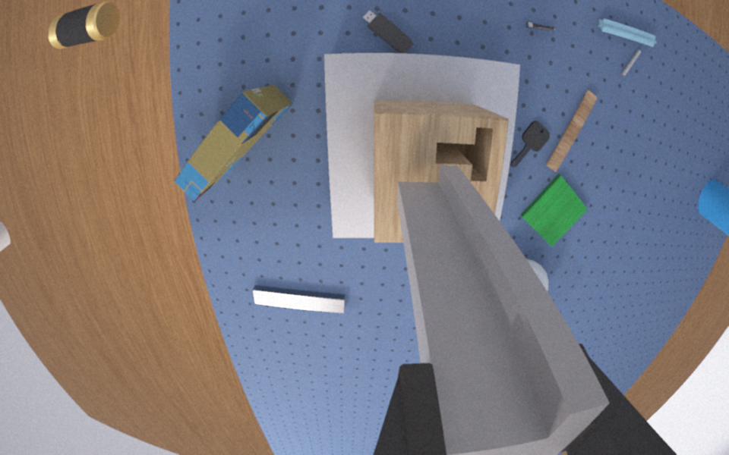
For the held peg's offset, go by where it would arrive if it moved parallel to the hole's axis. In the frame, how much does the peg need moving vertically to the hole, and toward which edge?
18.6 mm, toward the top edge
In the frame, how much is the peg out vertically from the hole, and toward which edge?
18.6 mm, toward the bottom edge
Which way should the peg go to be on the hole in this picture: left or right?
right
